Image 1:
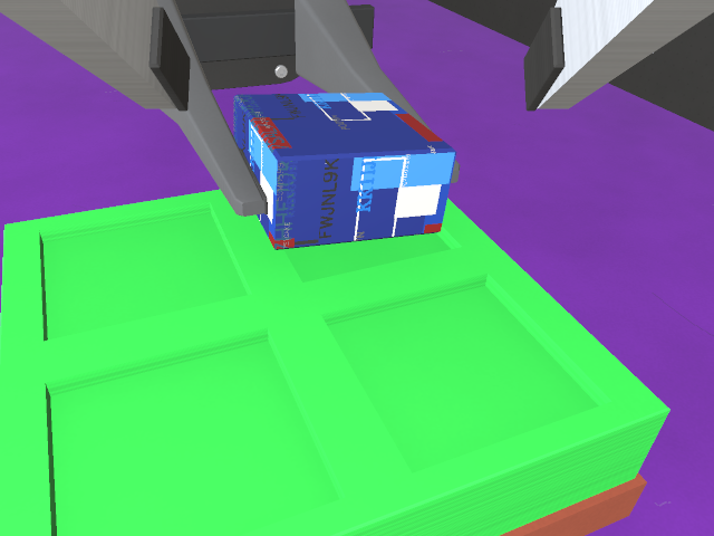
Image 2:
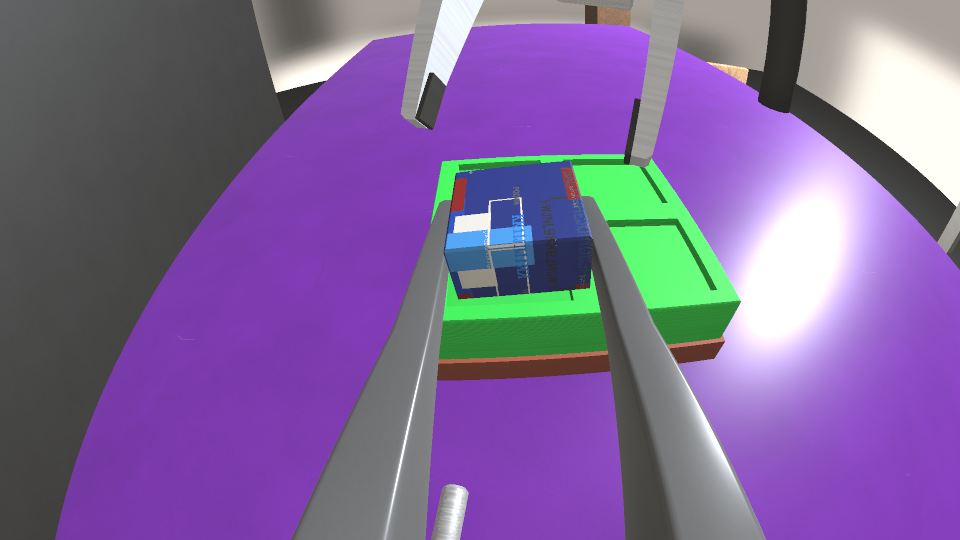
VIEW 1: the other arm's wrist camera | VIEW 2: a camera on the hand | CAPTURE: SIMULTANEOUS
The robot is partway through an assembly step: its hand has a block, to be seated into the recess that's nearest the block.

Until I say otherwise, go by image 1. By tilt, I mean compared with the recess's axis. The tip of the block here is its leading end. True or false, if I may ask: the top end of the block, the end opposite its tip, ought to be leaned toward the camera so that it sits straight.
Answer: True

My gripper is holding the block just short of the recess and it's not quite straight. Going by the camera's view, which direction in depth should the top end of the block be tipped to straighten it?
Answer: Toward the camera

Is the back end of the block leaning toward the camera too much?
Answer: No

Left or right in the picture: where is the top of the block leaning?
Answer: Right

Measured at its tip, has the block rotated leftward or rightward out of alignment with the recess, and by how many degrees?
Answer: Leftward, 4°

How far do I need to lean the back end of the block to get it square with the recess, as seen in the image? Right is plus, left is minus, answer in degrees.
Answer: -4°

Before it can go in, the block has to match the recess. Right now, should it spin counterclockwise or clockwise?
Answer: counterclockwise

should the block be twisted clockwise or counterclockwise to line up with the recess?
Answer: counterclockwise

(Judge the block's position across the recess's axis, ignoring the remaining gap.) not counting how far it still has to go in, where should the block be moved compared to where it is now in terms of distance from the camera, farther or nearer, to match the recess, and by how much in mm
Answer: farther, 1 mm

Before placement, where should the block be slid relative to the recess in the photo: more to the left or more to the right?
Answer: It should be slid more to the right.

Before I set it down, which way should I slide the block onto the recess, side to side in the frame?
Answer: Right
